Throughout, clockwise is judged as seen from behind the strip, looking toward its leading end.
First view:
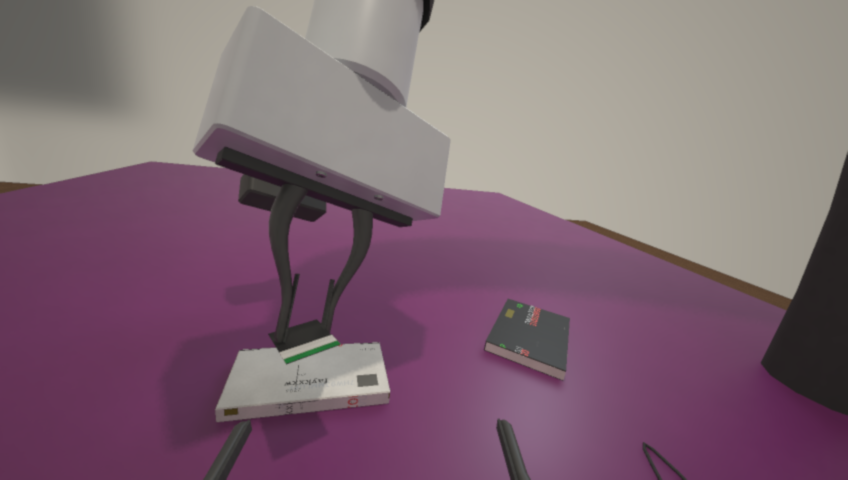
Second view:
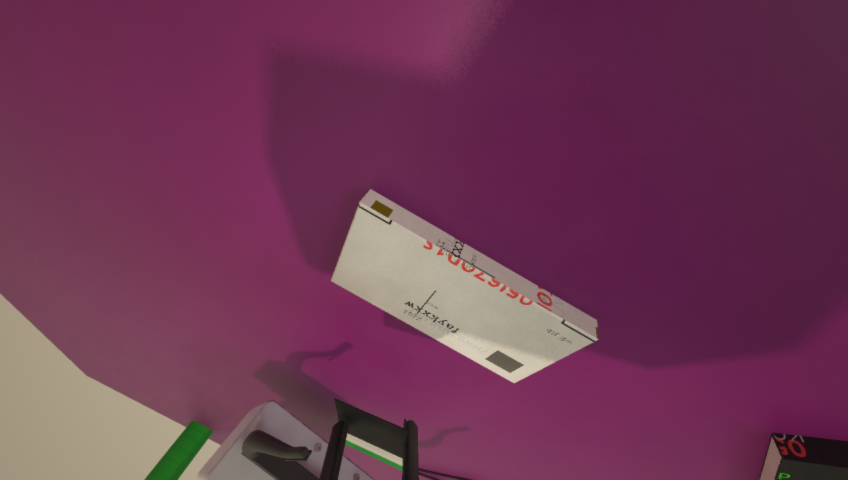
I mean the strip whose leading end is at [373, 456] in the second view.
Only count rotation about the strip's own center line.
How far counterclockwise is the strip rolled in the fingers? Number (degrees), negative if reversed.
-22

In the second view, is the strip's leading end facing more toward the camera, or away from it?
Away

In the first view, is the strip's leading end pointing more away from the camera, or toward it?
Toward
